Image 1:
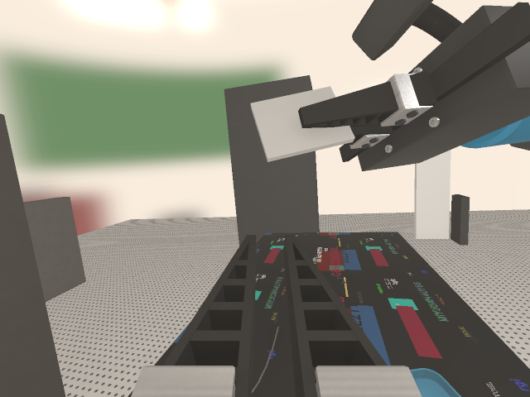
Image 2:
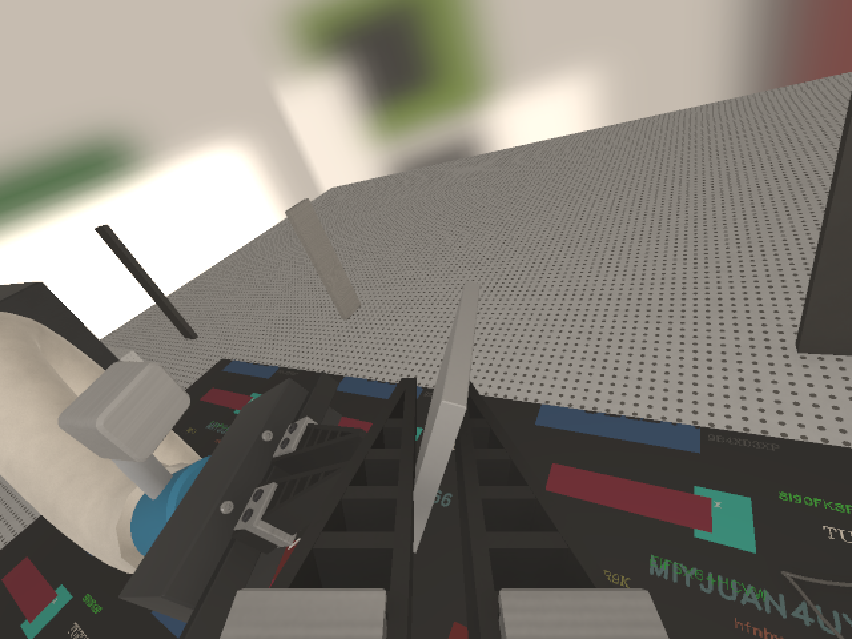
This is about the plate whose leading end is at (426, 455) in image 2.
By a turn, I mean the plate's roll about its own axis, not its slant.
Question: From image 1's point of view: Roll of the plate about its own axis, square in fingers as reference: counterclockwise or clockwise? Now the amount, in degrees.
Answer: 9.5° counterclockwise
